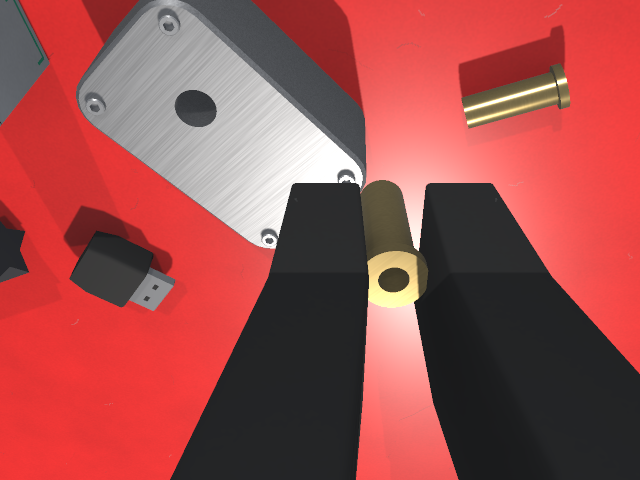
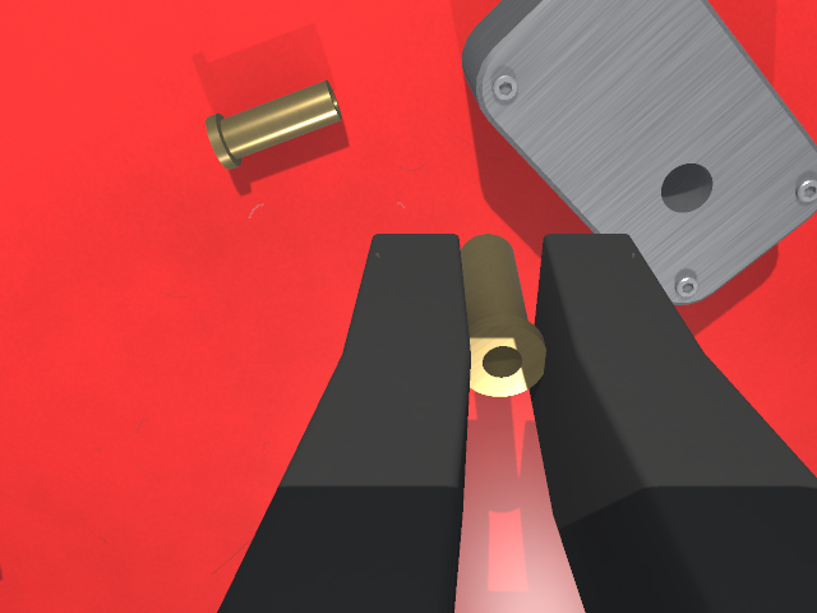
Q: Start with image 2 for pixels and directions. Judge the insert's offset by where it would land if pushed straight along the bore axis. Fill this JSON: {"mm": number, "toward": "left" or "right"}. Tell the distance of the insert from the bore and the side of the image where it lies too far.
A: {"mm": 37.5, "toward": "left"}

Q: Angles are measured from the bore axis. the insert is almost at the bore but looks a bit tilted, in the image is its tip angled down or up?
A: its tip is angled up.

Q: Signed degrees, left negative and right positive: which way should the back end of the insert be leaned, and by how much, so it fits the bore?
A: +2°

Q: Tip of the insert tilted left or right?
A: Right

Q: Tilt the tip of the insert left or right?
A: Left
